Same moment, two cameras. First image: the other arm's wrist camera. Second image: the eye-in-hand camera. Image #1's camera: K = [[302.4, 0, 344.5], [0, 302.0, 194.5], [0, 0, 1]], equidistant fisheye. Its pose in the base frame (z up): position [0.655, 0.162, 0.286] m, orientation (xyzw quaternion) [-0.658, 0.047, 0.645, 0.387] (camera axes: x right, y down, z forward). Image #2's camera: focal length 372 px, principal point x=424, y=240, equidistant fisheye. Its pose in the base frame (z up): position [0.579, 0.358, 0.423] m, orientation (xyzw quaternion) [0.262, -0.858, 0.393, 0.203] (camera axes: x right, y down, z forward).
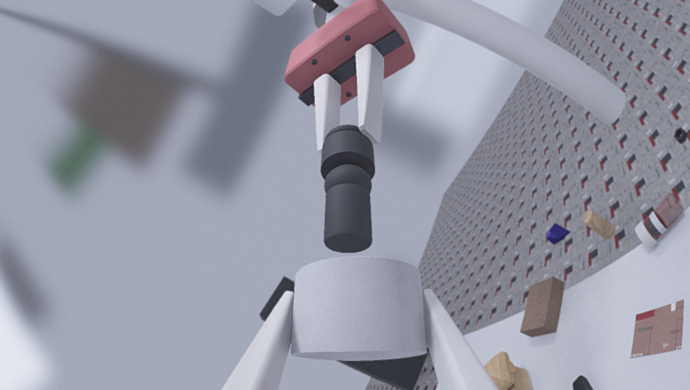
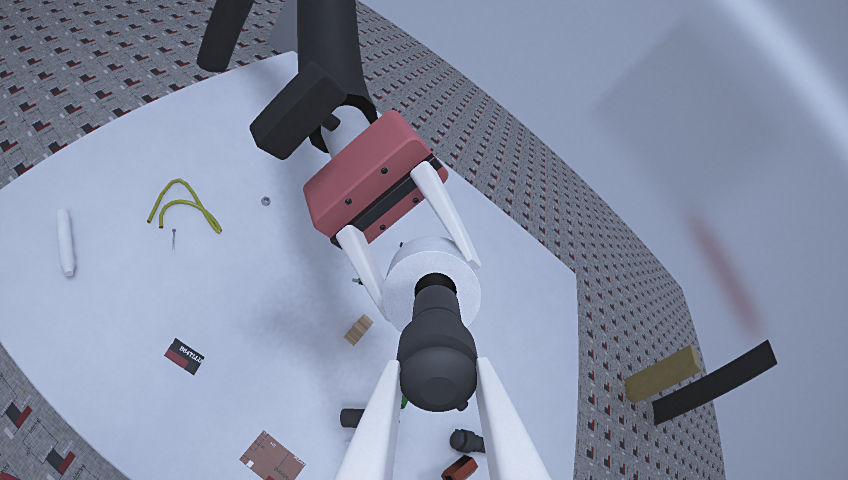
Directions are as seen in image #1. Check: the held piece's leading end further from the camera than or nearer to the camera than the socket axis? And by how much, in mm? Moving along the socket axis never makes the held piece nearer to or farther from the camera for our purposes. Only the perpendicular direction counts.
Nearer, 0.1 mm
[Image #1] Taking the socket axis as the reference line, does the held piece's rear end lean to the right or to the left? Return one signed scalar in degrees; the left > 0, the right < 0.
0
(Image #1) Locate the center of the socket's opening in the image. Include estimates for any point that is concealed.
x=348, y=279
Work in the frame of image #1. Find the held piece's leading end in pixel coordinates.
x=348, y=243
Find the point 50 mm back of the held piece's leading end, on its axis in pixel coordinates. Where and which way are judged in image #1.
x=347, y=163
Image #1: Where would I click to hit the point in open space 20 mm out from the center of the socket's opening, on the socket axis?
x=348, y=239
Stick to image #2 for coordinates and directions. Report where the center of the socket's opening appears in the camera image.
x=435, y=292
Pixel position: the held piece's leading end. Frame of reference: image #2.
x=436, y=305
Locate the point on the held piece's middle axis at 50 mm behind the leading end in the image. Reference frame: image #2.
x=437, y=357
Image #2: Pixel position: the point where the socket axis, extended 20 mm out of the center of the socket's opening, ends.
x=436, y=307
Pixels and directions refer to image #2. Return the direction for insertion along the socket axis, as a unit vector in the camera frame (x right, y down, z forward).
[0.02, -0.25, 0.97]
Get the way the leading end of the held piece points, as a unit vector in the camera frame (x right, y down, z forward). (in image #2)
[0.02, -0.25, 0.97]
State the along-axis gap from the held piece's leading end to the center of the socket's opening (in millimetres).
17.6 mm
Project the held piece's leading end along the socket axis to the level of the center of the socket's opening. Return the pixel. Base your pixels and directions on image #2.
x=435, y=292
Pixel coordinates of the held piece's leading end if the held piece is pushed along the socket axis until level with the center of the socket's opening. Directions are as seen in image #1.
x=348, y=279
